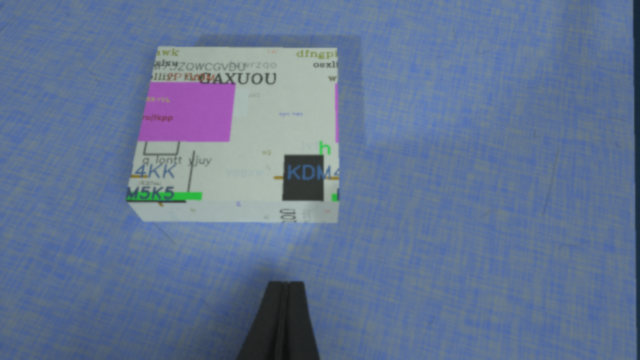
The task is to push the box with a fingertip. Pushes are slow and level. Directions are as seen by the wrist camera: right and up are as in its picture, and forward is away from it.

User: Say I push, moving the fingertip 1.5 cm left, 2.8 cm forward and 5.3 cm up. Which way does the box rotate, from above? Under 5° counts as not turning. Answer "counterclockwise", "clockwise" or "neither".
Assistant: neither

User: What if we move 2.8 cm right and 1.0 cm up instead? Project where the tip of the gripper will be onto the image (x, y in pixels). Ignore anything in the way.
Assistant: (370, 277)

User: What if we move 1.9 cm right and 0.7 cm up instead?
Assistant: (344, 288)

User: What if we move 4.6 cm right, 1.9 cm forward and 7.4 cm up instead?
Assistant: (411, 100)

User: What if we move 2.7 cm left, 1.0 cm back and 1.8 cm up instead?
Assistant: (198, 260)
